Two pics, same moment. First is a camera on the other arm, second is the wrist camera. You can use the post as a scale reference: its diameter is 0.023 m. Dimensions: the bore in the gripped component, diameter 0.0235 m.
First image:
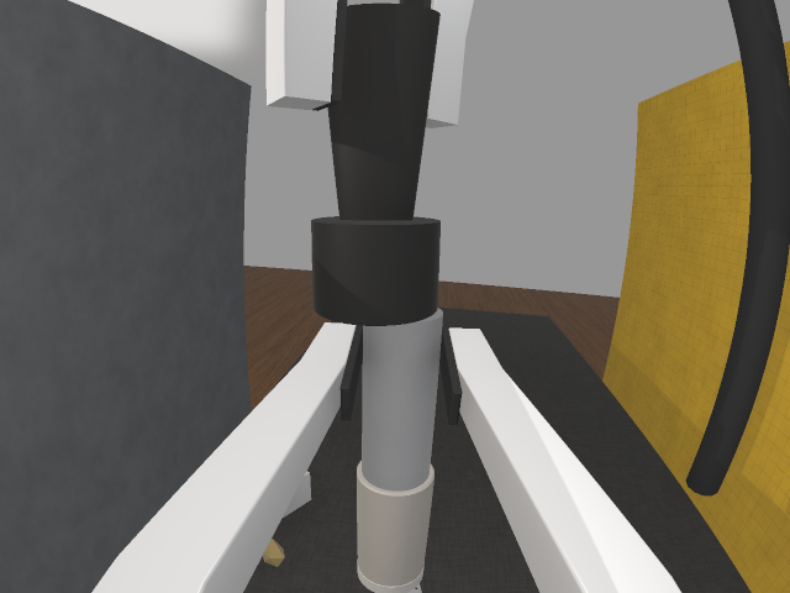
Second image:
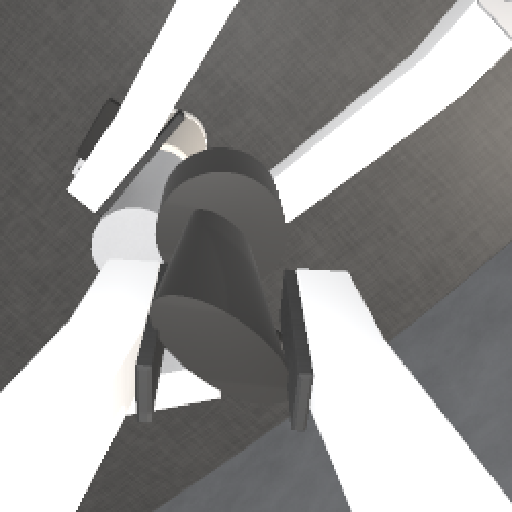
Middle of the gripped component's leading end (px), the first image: (375, 306)
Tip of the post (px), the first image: (403, 310)
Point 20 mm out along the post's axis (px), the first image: (406, 241)
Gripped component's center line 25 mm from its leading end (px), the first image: (376, 193)
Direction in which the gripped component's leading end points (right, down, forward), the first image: [-0.01, 0.97, 0.25]
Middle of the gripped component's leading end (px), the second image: (220, 203)
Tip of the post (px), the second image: (135, 249)
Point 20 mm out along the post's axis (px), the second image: (123, 283)
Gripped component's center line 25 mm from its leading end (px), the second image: (221, 245)
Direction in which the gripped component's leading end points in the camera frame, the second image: [0.02, -0.36, 0.93]
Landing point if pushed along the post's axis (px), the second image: (221, 193)
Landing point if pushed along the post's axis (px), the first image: (374, 339)

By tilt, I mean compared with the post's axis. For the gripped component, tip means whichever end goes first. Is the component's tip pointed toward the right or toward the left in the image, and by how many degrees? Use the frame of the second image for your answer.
Toward the left, 2°

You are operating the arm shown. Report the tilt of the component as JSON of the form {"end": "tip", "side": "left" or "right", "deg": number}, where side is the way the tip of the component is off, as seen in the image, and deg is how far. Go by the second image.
{"end": "tip", "side": "left", "deg": 2}

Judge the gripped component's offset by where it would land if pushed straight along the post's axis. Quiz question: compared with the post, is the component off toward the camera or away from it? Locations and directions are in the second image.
Toward it

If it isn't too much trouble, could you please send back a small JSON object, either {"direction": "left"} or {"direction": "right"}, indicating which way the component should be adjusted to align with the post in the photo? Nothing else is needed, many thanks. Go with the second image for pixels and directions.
{"direction": "left"}

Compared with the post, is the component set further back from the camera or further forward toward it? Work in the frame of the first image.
Further forward

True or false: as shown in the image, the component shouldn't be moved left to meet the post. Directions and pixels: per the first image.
True

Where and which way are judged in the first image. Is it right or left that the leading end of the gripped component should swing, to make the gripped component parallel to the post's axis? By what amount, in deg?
Left, 1°

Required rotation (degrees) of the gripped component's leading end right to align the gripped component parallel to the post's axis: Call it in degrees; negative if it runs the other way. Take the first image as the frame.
-1
